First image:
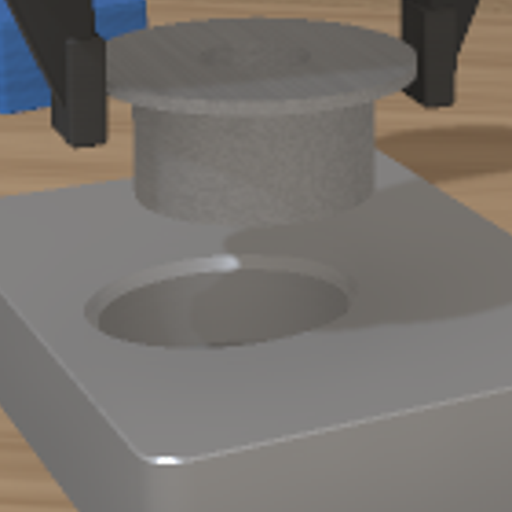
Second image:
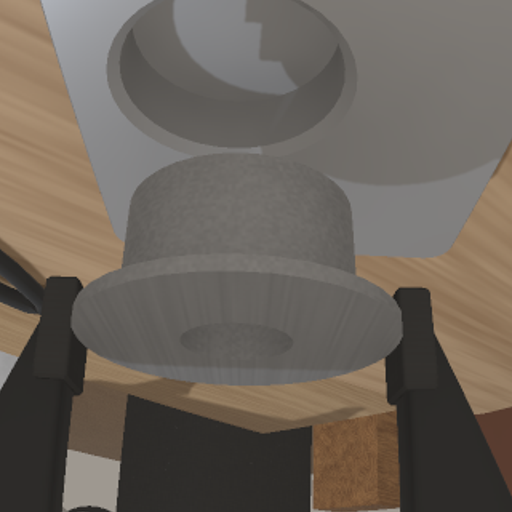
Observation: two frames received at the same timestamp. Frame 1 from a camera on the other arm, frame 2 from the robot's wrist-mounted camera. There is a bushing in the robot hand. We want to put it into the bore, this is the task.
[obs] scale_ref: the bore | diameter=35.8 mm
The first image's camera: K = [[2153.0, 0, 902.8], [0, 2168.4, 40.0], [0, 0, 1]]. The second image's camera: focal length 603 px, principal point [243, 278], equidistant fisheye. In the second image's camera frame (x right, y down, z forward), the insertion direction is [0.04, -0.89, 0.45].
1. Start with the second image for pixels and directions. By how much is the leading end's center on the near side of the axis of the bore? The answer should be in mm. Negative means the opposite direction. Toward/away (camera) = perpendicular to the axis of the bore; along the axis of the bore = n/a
-9
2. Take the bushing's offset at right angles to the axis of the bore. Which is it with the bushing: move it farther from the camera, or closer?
Move it closer to the camera, 9 mm.
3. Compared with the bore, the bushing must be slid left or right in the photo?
Left
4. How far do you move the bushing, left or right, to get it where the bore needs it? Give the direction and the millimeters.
3 mm left
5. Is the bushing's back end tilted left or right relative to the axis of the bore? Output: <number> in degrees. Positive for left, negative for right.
-1
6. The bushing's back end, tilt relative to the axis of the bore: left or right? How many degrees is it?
right, 1 degree
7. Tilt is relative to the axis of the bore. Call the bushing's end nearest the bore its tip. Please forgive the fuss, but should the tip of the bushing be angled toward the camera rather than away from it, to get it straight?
No
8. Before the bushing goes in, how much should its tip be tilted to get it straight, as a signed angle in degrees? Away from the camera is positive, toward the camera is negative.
+2°
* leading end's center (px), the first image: [256, 187]
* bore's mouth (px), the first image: [224, 298]
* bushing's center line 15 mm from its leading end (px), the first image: [255, 87]
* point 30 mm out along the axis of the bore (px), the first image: [216, 103]
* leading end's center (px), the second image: [240, 219]
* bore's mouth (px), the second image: [230, 84]
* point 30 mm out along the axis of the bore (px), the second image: [217, 250]
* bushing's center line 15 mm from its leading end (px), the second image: [237, 312]
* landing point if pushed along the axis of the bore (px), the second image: [245, 123]
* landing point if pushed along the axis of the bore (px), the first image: [261, 314]
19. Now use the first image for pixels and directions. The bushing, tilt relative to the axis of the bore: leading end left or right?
left
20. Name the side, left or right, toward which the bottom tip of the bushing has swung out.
left
